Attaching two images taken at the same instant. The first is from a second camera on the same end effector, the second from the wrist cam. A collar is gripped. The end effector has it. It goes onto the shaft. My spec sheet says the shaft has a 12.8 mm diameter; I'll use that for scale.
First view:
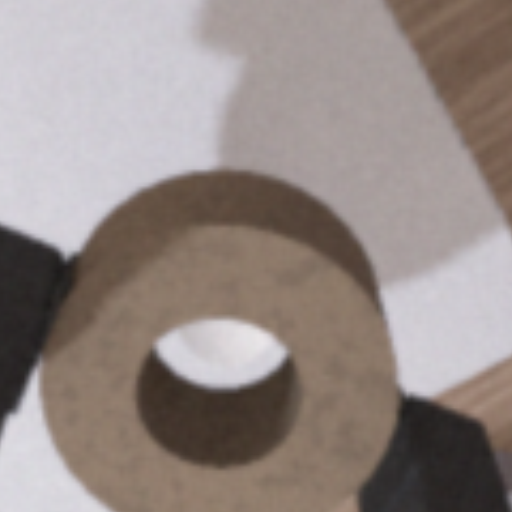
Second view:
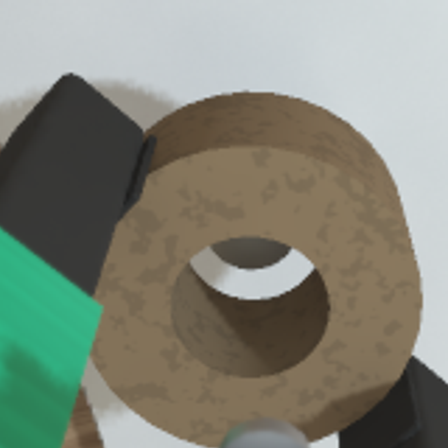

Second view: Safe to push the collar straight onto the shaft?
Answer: Yes. It's lined up and straight, so guide it straight on.
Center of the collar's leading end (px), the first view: (222, 321)
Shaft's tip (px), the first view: (226, 321)
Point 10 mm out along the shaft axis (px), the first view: (225, 354)
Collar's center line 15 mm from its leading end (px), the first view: (219, 373)
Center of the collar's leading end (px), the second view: (253, 237)
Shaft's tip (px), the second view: (251, 227)
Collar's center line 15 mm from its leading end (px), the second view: (250, 287)
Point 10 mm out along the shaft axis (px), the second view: (249, 259)
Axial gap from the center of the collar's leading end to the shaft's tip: 1 mm
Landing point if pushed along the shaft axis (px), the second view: (253, 232)
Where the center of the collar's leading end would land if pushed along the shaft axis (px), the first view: (223, 316)
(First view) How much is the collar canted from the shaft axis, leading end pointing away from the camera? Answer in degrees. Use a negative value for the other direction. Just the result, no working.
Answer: 0
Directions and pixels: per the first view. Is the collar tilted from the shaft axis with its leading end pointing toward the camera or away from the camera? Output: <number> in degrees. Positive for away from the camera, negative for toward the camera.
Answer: 0
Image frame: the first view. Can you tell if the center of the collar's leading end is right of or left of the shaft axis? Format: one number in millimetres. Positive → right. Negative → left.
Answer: -1
